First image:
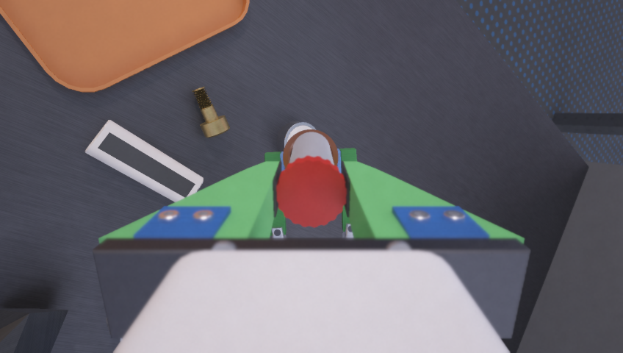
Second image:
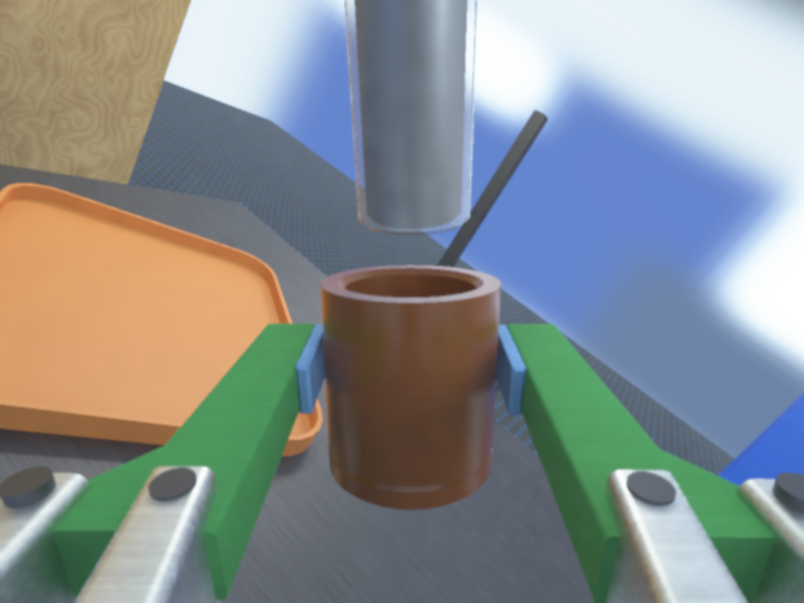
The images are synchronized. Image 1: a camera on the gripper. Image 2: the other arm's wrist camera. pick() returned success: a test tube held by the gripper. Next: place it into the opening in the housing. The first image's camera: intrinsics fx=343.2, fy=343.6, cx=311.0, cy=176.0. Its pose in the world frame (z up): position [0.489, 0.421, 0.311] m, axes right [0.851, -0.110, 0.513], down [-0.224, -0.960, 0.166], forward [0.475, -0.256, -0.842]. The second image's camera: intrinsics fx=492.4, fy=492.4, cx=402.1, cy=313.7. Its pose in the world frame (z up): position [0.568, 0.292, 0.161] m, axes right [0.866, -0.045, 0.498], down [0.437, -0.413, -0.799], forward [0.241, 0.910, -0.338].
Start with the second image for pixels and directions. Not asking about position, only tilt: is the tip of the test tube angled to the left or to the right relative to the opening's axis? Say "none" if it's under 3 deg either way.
none
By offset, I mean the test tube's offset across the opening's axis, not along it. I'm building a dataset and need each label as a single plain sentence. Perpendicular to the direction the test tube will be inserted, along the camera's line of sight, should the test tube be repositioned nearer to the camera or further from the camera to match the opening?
It should be repositioned nearer to the camera.
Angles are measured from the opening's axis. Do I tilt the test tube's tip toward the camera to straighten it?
Yes.
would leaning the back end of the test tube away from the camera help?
yes
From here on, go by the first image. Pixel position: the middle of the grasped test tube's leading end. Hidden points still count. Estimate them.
(311, 150)
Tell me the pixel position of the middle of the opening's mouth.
(310, 157)
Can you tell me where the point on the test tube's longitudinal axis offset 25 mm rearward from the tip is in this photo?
(311, 161)
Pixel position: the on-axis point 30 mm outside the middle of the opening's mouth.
(310, 160)
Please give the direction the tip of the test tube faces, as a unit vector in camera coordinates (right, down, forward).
[0.00, -0.30, 0.95]
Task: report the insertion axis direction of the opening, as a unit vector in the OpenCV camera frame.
[-0.01, -0.11, 0.99]
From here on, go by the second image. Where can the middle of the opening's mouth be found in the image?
(410, 280)
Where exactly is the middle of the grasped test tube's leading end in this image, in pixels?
(413, 220)
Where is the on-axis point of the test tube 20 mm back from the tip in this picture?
(412, 107)
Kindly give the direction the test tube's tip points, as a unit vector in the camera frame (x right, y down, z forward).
[0.02, 0.89, 0.45]
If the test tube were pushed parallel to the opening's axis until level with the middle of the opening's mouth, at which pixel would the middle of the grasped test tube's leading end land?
(413, 276)
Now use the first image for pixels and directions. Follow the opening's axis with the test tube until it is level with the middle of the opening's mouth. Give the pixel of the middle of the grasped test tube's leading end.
(311, 149)
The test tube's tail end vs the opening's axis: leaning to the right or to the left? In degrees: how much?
0 deg
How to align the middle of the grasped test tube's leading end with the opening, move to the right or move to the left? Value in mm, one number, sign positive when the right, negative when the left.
-0.4
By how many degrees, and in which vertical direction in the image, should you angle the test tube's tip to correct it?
11° down
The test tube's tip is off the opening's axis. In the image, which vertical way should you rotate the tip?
Down
